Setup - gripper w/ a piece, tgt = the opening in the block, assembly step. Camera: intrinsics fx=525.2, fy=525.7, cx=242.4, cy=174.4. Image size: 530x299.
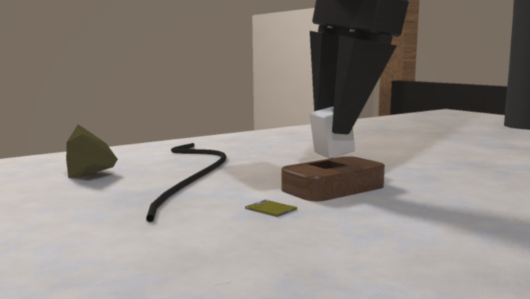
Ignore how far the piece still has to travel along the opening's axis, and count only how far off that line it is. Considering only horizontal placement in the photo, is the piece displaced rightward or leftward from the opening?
It's displaced rightward.
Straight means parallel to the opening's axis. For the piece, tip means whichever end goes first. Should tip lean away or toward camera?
toward
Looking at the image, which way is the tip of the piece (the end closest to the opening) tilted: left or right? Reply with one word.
right
